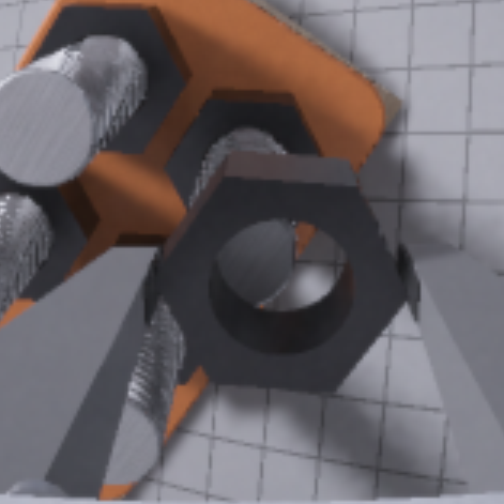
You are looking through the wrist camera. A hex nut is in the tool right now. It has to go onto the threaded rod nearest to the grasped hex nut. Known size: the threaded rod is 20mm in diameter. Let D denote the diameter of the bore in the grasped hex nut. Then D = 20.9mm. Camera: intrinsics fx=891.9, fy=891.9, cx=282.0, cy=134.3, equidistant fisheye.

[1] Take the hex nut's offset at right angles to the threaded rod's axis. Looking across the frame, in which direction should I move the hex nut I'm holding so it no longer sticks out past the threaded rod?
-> To the left.
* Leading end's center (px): (281, 250)
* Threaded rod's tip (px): (236, 256)
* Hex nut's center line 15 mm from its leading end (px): (281, 284)
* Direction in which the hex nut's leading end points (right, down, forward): [-0.01, -0.20, 0.98]
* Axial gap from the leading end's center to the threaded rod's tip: 0 mm
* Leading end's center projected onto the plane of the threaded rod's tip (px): (281, 250)
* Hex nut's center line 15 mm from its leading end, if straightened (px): (281, 284)
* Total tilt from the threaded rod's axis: 0°
